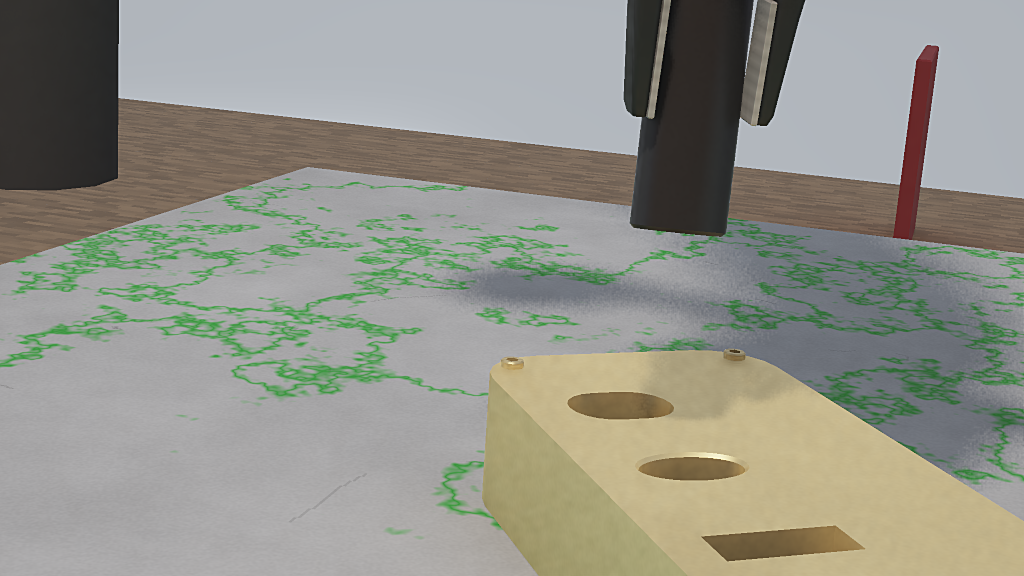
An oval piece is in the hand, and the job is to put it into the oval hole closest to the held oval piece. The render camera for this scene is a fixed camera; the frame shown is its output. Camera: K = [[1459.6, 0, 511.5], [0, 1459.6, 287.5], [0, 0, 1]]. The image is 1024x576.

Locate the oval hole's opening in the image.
[692, 466]

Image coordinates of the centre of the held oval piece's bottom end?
[677, 232]

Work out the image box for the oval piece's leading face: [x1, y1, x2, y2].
[633, 227, 721, 236]

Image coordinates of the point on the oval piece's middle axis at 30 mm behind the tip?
[701, 24]

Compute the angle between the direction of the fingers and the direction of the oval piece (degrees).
14°

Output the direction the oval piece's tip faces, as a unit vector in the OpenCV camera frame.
[-0.11, 0.99, 0.08]

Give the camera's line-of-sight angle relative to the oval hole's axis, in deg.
70°

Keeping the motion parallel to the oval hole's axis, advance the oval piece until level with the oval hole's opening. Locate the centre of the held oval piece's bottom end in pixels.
[657, 448]

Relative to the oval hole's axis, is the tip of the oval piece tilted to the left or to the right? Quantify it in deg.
Left, 1°

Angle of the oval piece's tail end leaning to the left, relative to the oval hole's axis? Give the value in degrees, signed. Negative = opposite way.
-1

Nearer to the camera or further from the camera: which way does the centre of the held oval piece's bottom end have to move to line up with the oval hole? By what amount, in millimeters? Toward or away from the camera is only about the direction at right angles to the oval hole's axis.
Nearer, 5.9 mm

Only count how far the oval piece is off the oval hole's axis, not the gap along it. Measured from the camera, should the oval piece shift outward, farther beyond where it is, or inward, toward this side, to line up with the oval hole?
Inward

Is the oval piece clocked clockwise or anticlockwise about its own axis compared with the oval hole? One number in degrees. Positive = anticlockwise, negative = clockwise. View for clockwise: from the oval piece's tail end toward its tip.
-8

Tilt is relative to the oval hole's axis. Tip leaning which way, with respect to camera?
Toward the camera.

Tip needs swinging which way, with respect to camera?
Away from the camera.
